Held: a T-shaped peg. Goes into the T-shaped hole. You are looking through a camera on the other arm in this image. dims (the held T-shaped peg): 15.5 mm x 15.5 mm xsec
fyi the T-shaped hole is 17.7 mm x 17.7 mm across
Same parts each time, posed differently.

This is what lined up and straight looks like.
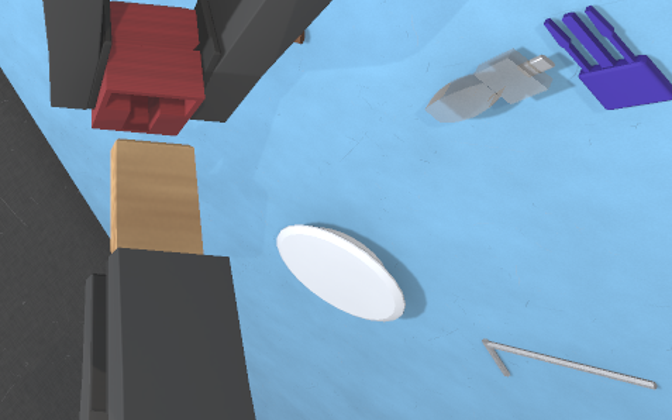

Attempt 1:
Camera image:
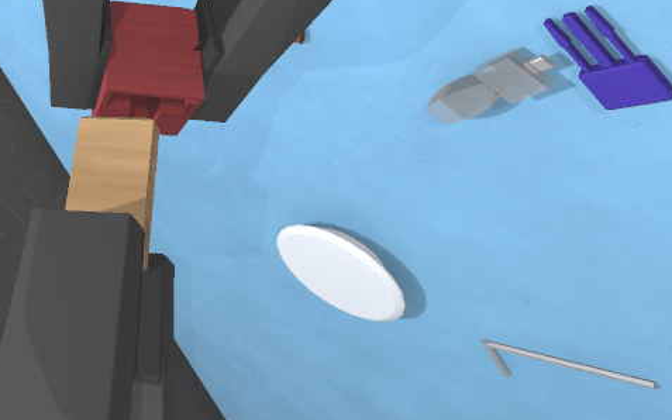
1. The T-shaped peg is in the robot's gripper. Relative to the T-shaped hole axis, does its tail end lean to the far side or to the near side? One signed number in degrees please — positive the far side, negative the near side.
5
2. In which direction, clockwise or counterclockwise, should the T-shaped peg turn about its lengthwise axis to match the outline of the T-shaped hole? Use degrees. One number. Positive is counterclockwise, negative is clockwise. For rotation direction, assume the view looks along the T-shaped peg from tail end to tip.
-27
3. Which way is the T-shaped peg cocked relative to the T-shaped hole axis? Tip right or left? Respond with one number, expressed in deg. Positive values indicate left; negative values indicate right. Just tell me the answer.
-7
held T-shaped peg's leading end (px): (126,128)
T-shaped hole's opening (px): (144,114)

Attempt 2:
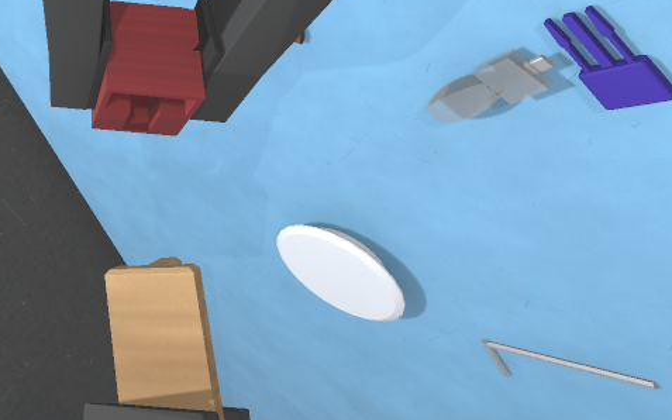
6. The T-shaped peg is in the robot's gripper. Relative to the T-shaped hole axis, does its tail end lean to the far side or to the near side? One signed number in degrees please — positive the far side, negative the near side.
17
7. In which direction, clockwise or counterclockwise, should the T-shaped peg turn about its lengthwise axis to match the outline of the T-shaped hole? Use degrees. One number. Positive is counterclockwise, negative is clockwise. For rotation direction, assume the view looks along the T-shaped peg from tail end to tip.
-32
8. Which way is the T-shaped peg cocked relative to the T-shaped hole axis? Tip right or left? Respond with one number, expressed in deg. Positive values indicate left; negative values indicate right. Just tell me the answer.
6
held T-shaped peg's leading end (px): (159,262)
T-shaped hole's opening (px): (144,114)

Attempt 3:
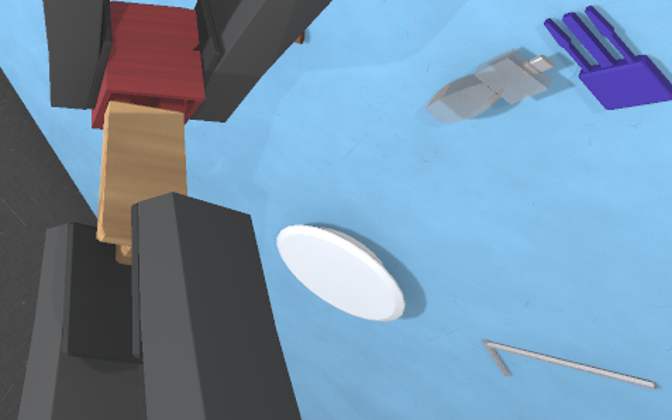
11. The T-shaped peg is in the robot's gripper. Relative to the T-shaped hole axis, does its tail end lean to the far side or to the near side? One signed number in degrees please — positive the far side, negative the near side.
-8
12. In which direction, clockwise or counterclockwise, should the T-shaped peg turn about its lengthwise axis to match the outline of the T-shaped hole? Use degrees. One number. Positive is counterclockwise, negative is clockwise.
1
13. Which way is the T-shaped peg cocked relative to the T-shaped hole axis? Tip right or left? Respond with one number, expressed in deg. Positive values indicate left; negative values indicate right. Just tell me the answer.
-2
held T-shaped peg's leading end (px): (137,122)
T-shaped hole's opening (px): (144,114)

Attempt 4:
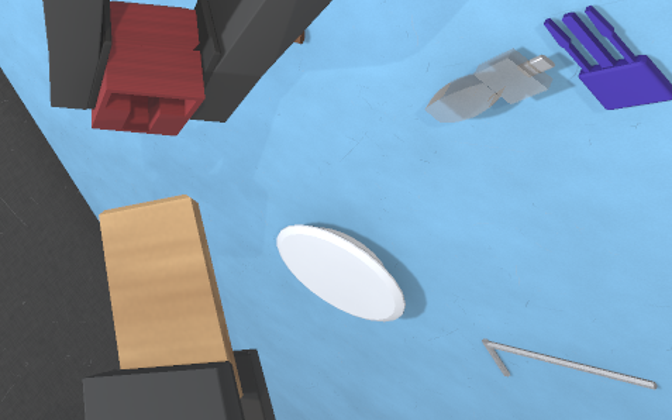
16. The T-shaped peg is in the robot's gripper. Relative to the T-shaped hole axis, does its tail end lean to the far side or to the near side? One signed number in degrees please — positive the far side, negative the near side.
5
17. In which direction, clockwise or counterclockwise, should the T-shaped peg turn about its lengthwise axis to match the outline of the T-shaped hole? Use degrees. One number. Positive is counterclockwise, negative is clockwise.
-32
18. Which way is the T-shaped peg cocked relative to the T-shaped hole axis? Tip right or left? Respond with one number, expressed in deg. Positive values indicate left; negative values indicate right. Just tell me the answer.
9
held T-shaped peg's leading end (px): (155,208)
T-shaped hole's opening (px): (144,114)

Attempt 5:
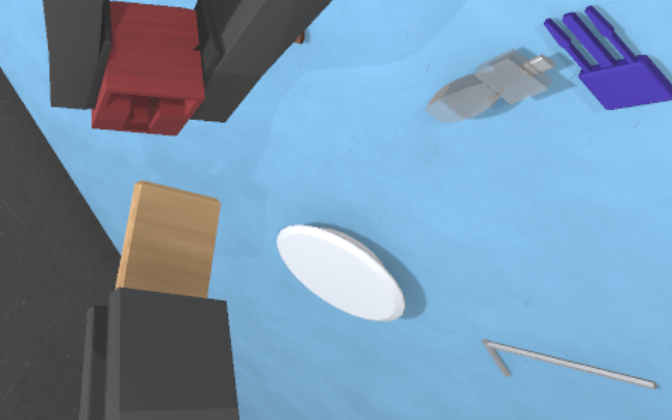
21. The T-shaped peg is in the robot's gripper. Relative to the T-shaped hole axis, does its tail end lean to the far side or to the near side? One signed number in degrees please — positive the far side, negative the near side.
16
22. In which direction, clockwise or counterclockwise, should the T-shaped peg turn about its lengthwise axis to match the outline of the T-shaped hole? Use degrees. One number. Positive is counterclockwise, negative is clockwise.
2
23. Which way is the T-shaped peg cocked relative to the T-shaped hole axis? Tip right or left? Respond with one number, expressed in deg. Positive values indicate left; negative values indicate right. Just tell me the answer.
-13
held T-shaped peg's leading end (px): (169,188)
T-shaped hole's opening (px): (144,114)

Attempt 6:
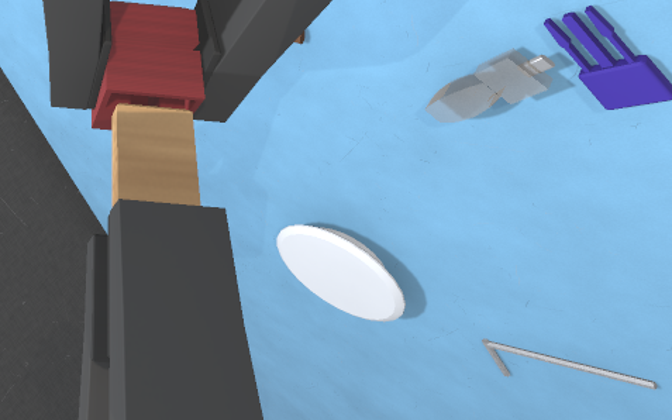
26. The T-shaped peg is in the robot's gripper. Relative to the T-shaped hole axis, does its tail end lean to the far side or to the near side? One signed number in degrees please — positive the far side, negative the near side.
0
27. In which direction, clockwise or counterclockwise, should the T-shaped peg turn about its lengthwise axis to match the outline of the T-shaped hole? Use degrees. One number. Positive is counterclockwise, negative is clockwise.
0
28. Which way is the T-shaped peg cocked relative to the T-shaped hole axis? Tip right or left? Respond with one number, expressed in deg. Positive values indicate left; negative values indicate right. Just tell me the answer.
0
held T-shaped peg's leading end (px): (145,120)
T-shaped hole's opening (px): (144,114)

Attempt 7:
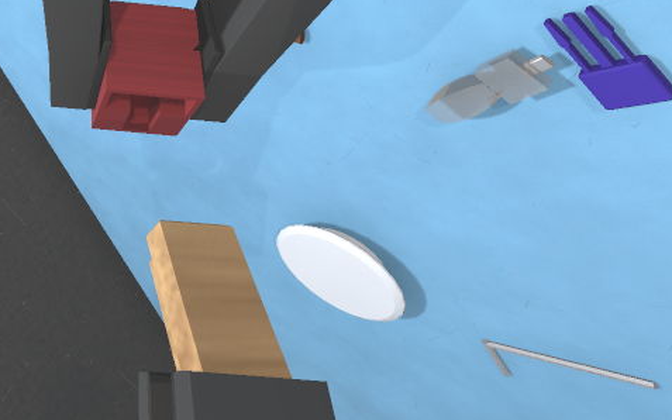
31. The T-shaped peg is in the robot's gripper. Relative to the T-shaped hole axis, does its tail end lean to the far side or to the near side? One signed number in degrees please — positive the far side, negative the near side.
-13
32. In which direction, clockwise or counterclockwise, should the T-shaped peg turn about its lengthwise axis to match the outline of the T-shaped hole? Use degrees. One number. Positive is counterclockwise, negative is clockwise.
14
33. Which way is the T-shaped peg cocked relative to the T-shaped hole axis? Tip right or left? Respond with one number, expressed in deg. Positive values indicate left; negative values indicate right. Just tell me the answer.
12
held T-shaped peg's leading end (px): (175,240)
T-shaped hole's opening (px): (144,114)
